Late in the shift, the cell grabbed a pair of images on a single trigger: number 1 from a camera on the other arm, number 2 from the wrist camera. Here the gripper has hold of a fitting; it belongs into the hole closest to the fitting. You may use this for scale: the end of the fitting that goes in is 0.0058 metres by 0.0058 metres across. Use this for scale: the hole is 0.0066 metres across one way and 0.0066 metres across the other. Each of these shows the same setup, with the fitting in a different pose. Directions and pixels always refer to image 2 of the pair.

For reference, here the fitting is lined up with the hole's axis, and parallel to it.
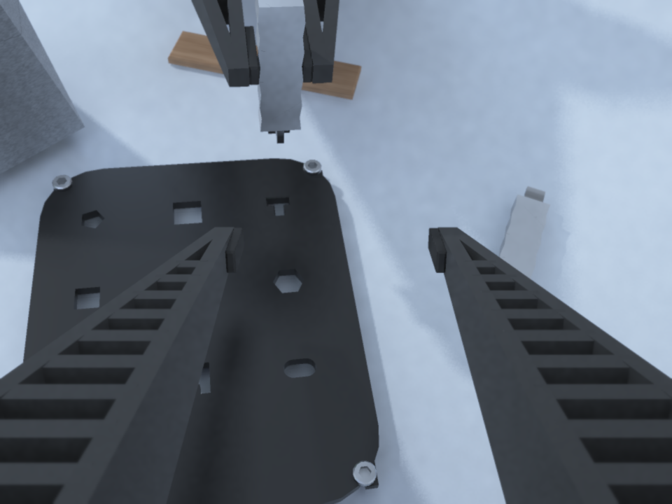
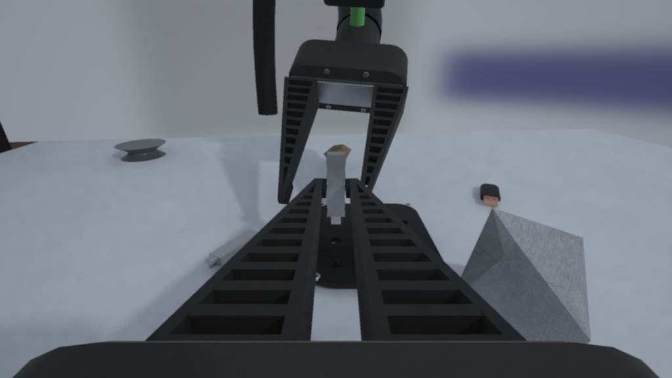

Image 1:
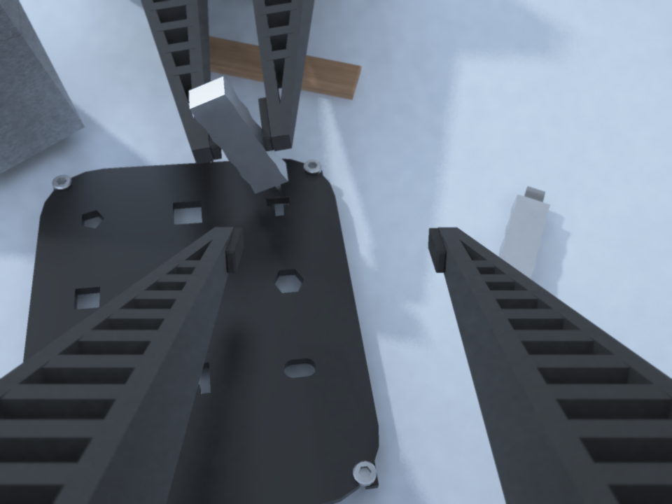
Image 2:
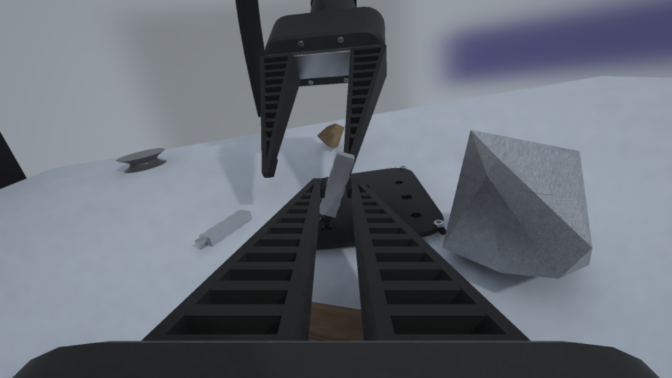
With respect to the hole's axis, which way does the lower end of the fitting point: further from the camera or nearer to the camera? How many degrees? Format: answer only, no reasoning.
Further, 3.7 degrees

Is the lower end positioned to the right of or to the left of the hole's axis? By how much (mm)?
0 mm

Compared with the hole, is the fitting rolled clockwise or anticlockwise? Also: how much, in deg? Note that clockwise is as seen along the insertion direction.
0.0 degrees

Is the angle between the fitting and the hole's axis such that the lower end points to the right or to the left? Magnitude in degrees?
Left, 24.8 degrees
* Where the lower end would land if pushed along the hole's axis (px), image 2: (326, 228)
